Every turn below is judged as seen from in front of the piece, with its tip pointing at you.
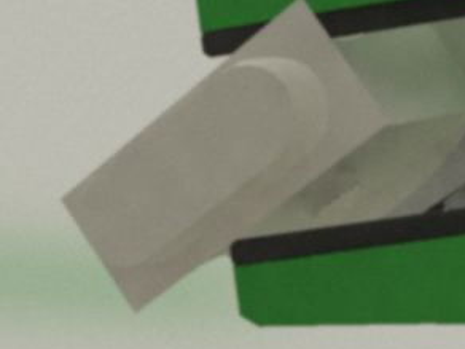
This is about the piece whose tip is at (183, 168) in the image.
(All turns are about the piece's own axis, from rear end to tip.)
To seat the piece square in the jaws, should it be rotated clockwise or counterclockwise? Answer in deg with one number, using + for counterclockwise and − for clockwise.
-28

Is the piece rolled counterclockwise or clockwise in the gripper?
Counterclockwise
